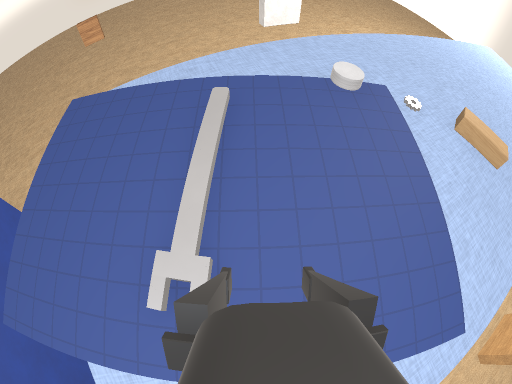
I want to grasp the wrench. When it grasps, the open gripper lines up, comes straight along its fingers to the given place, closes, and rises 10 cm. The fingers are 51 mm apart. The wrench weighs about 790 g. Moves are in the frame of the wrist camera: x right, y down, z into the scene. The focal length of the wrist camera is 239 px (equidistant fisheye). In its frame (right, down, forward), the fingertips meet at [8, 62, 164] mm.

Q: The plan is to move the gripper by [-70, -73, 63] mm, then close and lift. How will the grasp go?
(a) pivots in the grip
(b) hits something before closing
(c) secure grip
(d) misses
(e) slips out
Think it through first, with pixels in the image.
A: Open fingertips: [168, 181] and [218, 181]
Their height above the table: 19 mm
Way in: clear.
Between the pads: nothing. They close 2 mm short of it.
Answer: d

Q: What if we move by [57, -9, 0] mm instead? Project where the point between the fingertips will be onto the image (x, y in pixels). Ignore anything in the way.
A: [343, 264]

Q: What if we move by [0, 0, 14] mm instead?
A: [266, 272]

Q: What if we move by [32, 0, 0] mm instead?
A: [310, 277]
